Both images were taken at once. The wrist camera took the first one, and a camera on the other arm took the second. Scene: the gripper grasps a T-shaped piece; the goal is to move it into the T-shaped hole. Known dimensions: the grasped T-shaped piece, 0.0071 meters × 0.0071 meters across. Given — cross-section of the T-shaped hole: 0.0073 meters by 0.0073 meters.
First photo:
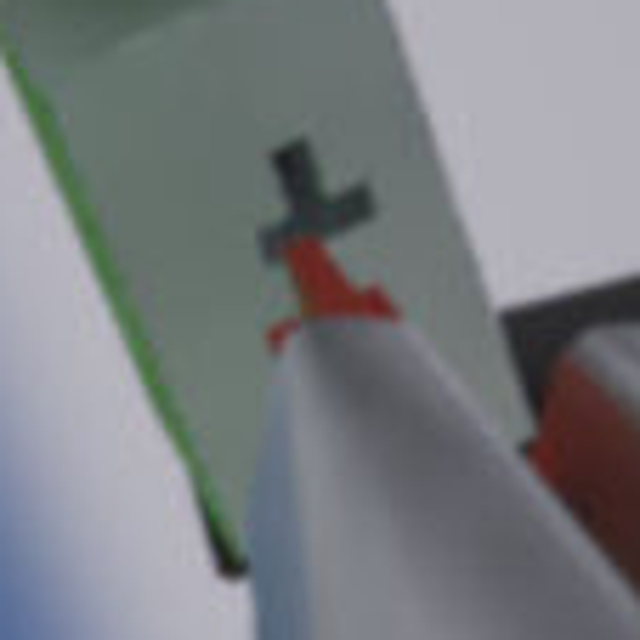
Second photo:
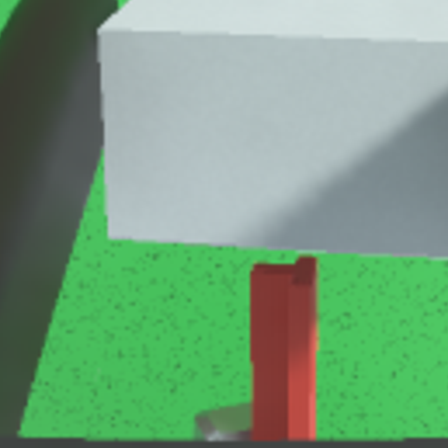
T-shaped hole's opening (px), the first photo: (305, 194)
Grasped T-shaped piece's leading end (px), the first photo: (312, 289)
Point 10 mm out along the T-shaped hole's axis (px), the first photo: (359, 256)
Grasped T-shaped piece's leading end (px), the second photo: (283, 266)
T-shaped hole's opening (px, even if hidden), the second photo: (257, 217)
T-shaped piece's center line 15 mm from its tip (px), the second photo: (282, 382)
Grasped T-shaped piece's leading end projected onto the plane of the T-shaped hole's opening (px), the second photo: (283, 208)
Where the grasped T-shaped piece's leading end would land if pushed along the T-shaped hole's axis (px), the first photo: (277, 244)
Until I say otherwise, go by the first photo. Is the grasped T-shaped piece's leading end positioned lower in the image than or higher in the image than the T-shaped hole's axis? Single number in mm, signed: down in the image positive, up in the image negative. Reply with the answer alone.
3.3
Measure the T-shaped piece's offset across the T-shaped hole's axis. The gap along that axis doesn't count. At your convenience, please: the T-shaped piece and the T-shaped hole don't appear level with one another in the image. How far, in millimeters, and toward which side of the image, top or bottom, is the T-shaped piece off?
Toward the bottom, 3.3 mm
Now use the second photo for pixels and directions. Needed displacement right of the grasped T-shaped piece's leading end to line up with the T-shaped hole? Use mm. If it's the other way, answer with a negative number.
-2.8
